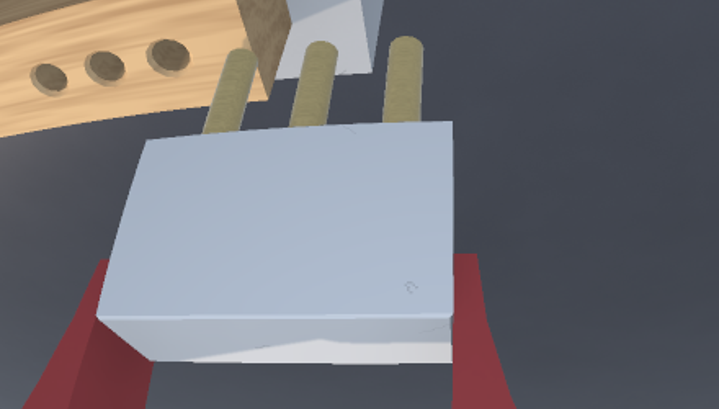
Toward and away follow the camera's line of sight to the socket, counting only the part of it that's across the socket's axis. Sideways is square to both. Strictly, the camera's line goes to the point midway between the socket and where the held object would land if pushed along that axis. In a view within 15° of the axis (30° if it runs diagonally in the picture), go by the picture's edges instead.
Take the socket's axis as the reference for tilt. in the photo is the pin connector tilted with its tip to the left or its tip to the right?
left

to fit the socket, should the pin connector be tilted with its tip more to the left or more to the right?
right

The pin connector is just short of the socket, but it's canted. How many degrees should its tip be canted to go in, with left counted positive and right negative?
-2°

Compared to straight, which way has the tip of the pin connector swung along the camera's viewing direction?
Toward the camera

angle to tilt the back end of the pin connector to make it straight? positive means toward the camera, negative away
+2°

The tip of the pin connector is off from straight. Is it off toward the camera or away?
toward

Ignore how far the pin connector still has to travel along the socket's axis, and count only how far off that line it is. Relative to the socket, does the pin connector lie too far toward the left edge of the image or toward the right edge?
It lies too far toward the right edge.

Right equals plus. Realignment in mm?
-29.9 mm
